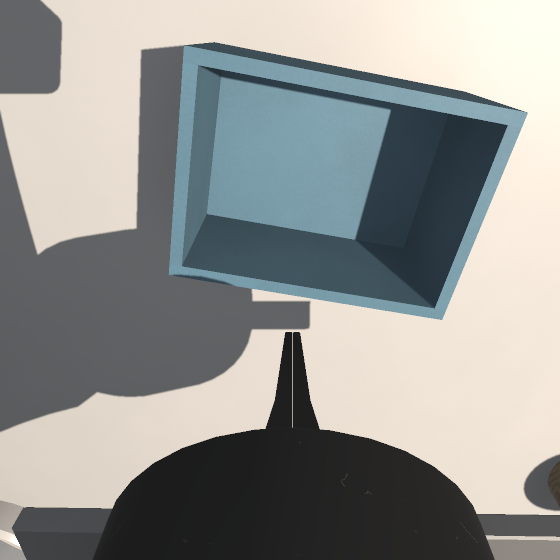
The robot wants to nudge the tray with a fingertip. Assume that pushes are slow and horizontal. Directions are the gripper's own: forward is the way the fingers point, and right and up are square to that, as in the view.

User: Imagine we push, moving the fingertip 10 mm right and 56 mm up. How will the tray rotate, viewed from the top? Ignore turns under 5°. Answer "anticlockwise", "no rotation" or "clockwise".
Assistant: no rotation

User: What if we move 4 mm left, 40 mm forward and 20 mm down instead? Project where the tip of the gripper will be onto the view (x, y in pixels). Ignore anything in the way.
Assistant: (284, 329)

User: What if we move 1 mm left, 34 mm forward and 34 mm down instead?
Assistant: (290, 361)

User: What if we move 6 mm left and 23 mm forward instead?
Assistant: (277, 313)

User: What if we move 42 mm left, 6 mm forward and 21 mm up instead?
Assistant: (180, 290)

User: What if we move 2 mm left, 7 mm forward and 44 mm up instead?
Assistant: (286, 232)

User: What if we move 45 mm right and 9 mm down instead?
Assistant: (409, 366)
